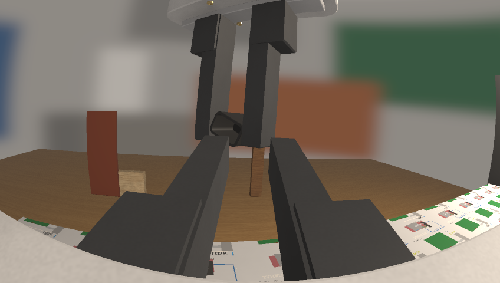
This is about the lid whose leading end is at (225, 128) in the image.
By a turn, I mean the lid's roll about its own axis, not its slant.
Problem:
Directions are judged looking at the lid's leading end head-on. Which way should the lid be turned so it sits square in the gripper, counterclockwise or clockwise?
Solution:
Counterclockwise
